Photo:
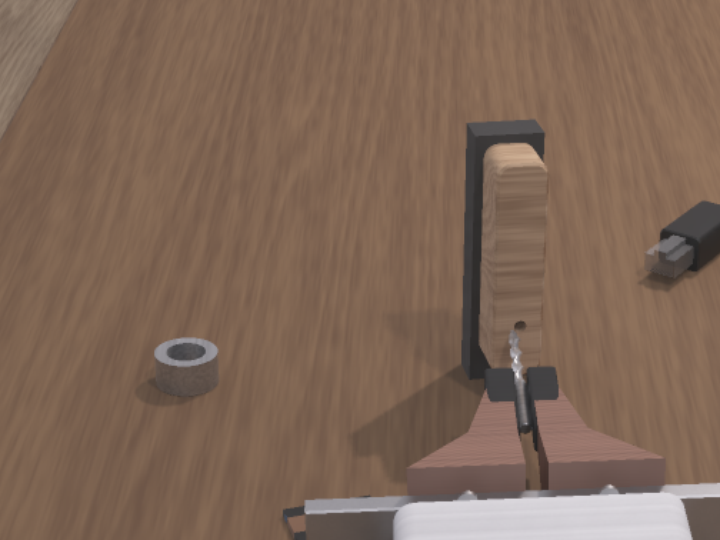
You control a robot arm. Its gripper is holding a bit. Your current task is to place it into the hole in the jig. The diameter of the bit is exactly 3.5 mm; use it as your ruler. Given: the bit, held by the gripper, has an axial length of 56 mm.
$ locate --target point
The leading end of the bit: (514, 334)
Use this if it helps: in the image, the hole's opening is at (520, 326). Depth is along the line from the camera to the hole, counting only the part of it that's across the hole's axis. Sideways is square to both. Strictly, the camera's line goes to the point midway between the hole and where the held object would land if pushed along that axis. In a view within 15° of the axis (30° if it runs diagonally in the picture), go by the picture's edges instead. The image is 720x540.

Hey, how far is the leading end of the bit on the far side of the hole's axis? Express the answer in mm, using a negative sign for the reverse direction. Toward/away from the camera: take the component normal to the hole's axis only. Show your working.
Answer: Leading end at (514, 334), hole at (520, 326)
Gap along the axis ≈ 0.4 mm
Pushed straight in, it lands at (514, 334)
Its miss has a component of 3.7 px farther from the camera
Scale that way ≈ 2.92 px/mm
Offset = 3.7 / 2.92 = 1.3 mm
So: 1.3
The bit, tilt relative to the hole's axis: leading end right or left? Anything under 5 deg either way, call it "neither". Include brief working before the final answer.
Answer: Leading end at (514, 334)
50 mm back along its center line: (524, 418)
If it were straight, that would be at (560, 416)
The difference has a component of 32.0 px left
At about 3.68 px/mm, that's 32.0 / 3.68 = 8.7 mm
Its tail end leans asin(8.7 / 50) = 10° that way, so its leading end points right
So: Right
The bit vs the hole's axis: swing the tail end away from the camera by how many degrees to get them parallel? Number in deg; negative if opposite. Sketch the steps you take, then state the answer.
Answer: Leading end at (514, 334)
50 mm back along its center line: (524, 418)
If it were straight, that would be at (560, 416)
The difference has a component of 14.1 px closer to the camera
At about 3.07 px/mm, that's 14.1 / 3.07 = 4.6 mm
Its tail end leans asin(4.6 / 50) = 5° that way, so its leading end points farther from the camera
So: 5
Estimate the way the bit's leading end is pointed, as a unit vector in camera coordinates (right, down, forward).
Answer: [-0.11, -0.48, 0.87]
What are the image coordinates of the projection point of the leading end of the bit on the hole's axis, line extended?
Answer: (520, 327)
